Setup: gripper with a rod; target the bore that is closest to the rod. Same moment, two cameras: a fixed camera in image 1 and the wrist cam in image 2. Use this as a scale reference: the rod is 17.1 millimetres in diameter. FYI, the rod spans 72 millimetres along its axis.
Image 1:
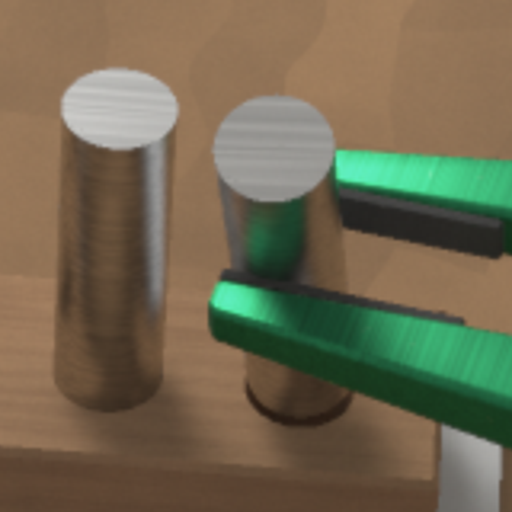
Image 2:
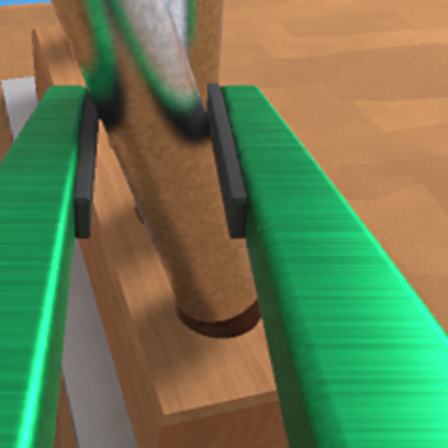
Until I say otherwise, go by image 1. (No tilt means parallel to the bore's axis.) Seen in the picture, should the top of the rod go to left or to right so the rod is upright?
right
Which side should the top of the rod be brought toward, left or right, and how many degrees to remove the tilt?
Right, 5.2°
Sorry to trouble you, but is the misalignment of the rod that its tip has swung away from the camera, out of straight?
Yes
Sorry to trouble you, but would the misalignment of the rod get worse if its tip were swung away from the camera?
Yes
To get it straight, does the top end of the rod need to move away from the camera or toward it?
Away
